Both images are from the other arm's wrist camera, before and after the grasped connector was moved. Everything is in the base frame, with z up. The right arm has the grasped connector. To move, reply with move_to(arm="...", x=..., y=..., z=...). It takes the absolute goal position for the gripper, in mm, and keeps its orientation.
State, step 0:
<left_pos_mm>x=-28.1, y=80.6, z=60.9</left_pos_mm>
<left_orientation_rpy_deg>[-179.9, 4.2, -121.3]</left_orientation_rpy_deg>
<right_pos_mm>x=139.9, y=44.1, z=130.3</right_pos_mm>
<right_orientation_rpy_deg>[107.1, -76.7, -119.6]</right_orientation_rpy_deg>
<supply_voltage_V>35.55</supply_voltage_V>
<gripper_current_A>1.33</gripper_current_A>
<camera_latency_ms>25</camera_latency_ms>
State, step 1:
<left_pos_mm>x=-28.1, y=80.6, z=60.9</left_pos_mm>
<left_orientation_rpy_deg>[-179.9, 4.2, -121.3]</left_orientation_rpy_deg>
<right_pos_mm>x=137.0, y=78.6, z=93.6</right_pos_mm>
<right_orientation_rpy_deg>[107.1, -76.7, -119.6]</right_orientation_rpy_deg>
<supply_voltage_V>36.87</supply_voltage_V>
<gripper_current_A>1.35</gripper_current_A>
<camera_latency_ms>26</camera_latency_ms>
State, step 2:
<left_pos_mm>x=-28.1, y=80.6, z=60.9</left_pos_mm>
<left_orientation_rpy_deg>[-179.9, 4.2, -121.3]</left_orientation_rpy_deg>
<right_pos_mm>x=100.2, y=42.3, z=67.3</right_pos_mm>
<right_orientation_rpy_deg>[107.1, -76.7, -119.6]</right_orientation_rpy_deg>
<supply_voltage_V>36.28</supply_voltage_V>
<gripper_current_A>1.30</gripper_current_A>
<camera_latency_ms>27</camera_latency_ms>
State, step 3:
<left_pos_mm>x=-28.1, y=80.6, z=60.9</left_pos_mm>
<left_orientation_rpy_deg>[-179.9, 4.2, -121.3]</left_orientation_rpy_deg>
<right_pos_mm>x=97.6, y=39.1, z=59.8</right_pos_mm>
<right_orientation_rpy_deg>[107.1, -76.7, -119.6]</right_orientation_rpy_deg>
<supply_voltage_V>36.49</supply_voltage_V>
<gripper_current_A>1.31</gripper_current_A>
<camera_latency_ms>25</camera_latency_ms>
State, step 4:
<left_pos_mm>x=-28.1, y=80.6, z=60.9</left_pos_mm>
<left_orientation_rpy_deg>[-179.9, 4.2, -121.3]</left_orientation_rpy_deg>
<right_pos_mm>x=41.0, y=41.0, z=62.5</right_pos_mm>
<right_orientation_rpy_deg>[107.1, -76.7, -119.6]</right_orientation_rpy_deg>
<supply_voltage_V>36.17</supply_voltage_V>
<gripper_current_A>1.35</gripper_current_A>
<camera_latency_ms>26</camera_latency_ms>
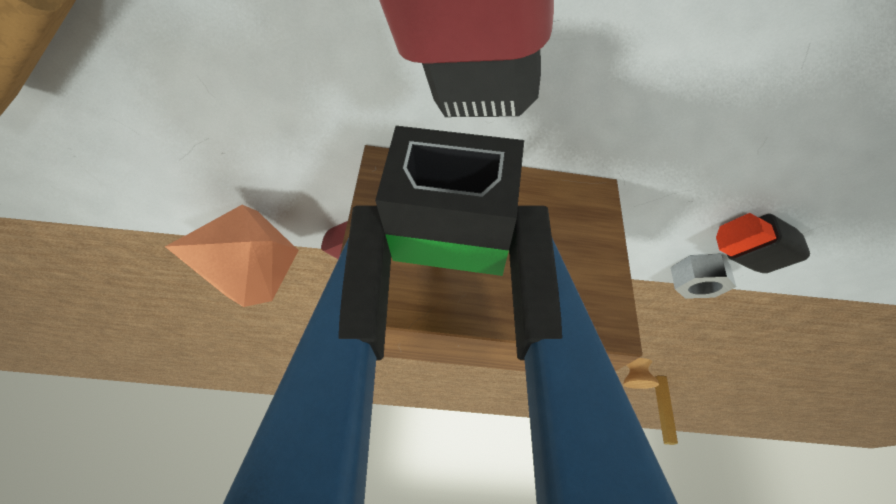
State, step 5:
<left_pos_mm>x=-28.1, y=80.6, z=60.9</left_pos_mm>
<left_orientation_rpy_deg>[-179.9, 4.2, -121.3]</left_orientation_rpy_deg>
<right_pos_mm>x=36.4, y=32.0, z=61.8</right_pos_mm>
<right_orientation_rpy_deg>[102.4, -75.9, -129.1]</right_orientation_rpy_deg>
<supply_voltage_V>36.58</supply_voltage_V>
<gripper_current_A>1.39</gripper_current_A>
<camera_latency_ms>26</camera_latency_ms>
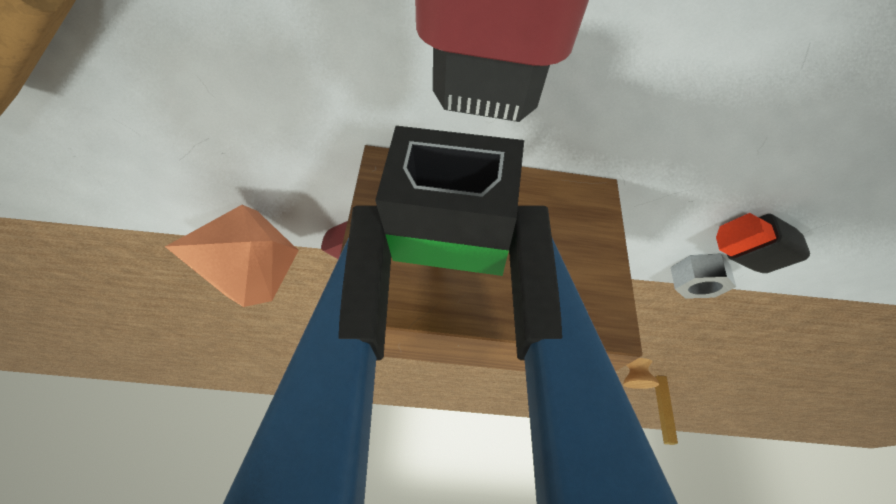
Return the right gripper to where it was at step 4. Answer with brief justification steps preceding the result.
Now at x=36.4, y=32.0, z=61.8
Move by x=4.6, y=9.0, z=0.7
x: 36.4 + 4.6 = 41.0
y: 32.0 + 9.0 = 41.0
z: 61.8 + 0.7 = 62.5
Final answer: move_to(arm="right", x=41.0, y=41.0, z=62.5)
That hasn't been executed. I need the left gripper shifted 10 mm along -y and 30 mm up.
move_to(arm="left", x=-28.1, y=70.6, z=90.9)
